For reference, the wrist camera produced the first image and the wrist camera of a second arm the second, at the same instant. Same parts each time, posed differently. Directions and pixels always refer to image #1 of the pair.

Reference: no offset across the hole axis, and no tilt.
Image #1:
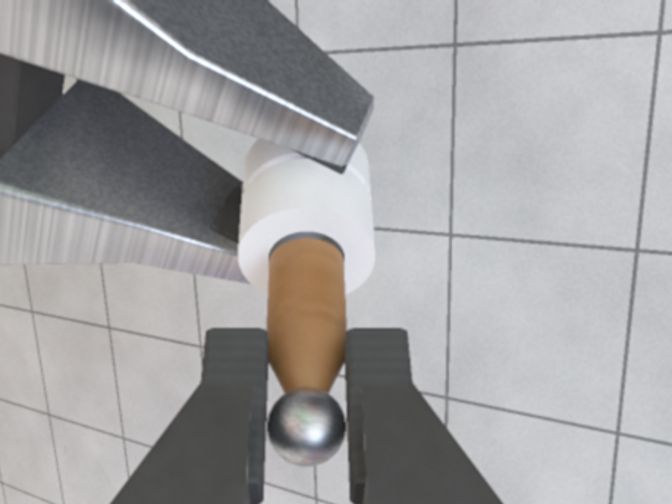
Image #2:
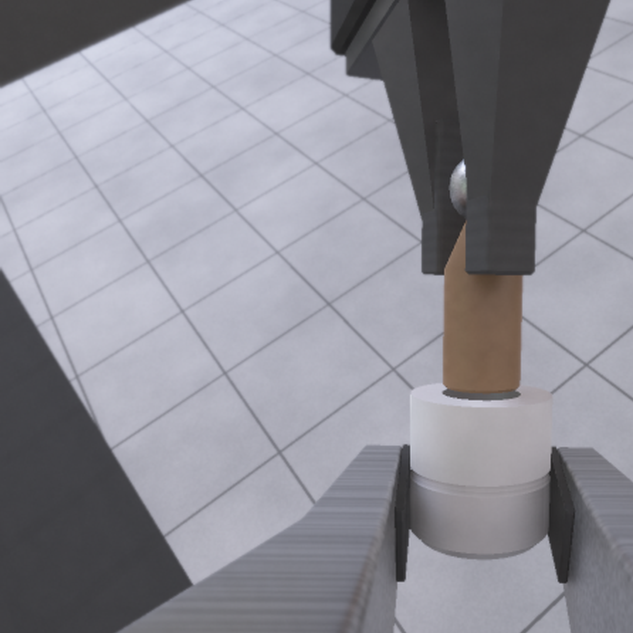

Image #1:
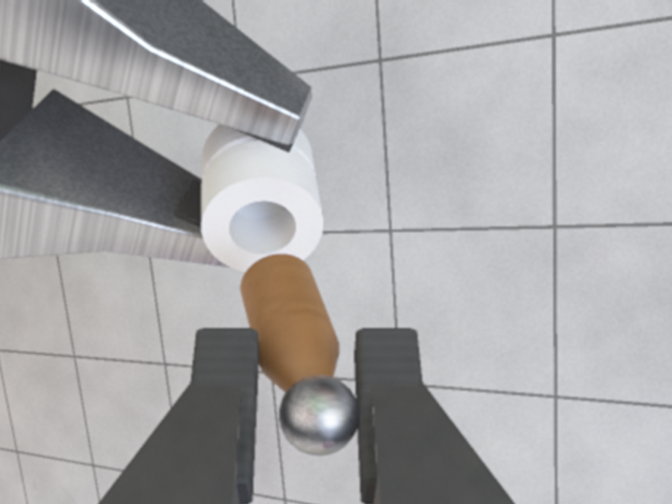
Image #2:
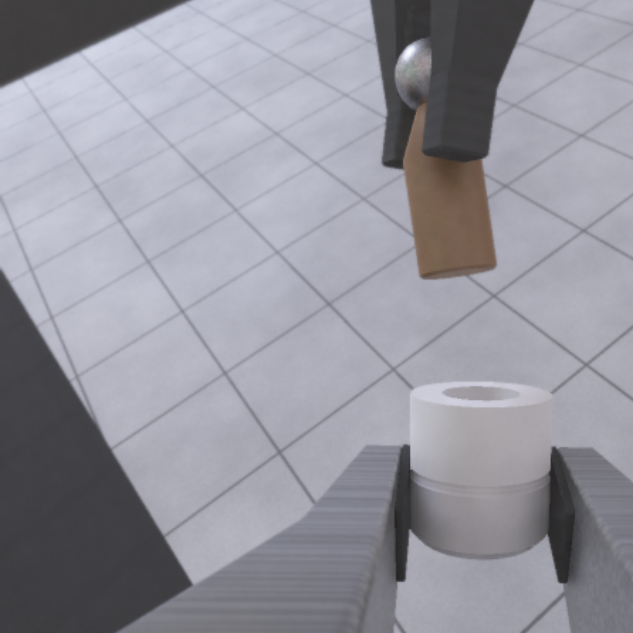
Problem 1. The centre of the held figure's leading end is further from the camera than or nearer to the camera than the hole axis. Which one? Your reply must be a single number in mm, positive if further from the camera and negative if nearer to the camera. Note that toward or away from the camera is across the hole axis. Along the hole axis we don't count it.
-4

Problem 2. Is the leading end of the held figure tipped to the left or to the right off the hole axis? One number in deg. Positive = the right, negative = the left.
-8
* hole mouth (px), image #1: (262, 228)
